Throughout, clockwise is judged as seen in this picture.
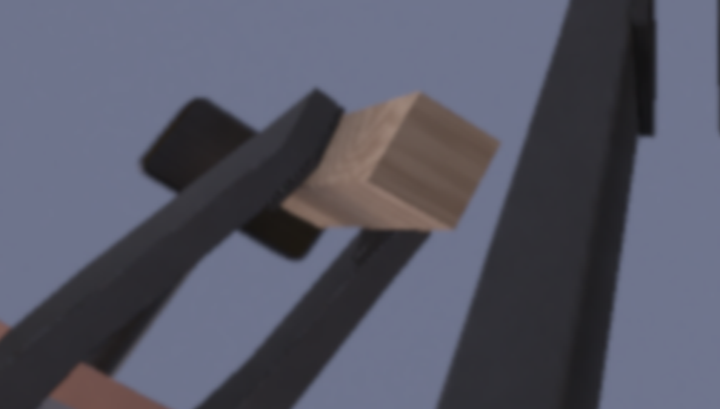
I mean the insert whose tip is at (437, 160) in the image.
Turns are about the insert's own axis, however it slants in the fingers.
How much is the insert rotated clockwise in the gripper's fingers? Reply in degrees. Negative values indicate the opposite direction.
-4.2
